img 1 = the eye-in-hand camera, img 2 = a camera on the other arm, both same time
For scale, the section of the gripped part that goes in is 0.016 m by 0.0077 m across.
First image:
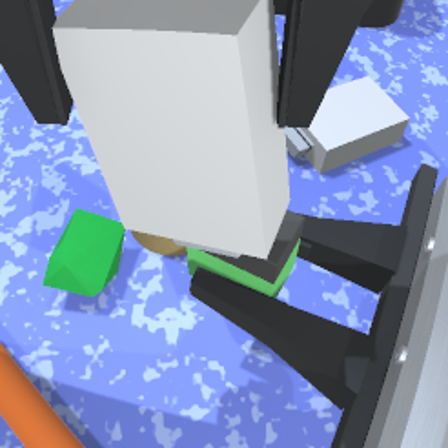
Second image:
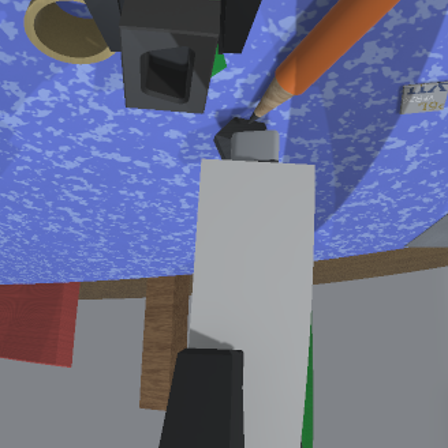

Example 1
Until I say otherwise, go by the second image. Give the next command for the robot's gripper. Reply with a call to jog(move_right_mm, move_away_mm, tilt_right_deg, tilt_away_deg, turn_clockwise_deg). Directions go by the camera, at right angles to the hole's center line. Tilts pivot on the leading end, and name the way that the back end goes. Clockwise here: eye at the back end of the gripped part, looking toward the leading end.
jog(-16.4, -2.1, 1, -10, 8)
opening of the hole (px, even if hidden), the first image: (246, 219)
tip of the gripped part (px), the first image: (212, 238)
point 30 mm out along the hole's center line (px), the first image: (253, 134)
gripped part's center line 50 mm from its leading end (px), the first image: (165, 39)
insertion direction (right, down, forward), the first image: [0.01, 0.49, 0.87]
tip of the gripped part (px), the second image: (253, 143)
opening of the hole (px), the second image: (166, 76)
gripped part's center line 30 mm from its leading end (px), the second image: (244, 316)
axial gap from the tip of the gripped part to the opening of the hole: 12.5 mm
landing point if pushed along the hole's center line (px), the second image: (252, 87)
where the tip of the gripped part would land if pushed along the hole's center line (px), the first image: (211, 268)

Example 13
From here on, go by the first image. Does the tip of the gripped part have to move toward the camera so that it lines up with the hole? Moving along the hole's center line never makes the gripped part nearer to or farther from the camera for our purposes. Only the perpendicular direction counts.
no

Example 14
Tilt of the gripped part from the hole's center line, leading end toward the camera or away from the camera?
toward

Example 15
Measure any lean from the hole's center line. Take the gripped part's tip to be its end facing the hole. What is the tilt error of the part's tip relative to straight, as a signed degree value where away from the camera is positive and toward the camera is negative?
-4°
